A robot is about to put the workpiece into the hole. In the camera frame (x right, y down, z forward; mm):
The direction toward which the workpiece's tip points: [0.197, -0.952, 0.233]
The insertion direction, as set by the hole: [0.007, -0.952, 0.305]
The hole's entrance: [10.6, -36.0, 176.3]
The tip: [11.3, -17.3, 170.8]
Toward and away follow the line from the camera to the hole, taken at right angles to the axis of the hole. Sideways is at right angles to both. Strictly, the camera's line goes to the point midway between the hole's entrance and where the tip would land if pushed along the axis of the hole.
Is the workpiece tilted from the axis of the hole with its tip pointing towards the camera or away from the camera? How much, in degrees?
towards, 3°
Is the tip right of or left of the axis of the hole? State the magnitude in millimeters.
right, 0.8 mm
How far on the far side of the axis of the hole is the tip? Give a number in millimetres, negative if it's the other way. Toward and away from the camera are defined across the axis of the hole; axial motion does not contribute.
0.5
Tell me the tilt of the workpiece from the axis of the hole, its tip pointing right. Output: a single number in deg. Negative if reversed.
11
